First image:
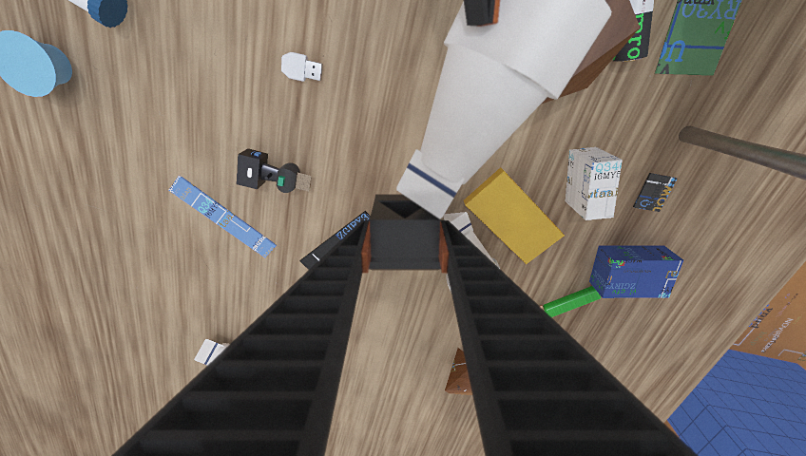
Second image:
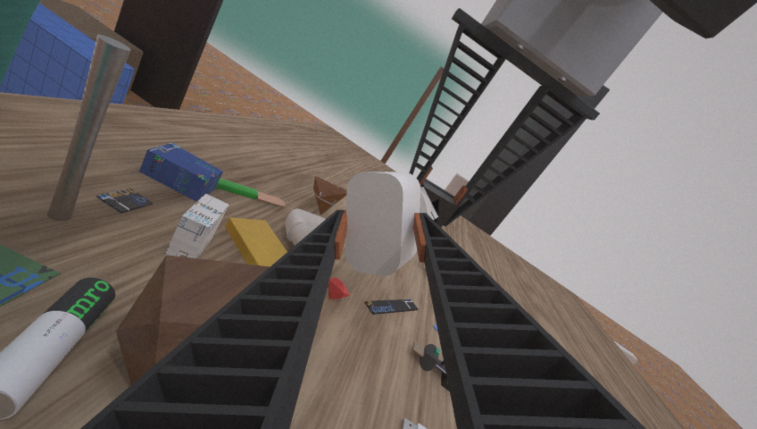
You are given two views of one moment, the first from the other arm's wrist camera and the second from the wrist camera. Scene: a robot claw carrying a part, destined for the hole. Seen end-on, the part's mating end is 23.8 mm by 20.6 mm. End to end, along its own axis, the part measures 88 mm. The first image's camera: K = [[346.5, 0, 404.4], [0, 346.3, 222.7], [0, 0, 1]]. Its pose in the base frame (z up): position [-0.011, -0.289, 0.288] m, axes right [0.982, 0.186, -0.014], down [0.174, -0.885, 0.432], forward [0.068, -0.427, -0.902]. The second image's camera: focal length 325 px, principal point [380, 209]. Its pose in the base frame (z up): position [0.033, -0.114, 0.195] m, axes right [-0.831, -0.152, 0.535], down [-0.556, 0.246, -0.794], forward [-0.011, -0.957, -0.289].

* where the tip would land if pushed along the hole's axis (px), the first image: [423, 209]
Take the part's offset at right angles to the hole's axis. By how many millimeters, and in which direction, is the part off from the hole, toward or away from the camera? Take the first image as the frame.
5 mm toward the camera
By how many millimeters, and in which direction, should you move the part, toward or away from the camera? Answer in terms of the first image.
5 mm away from the camera
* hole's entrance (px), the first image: [404, 205]
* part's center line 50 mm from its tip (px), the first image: [483, 94]
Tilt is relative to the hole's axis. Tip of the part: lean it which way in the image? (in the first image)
Right
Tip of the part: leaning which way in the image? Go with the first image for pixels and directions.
Left
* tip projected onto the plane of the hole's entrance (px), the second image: [422, 204]
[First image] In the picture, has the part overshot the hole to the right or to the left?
It has overshot to the right.
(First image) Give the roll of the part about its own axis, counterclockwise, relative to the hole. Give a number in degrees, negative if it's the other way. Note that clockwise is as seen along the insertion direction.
+33
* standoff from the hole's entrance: 0.003 m
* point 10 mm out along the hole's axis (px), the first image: [404, 184]
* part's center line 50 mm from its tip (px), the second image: [399, 214]
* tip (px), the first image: [423, 202]
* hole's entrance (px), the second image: [427, 214]
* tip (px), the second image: [422, 205]
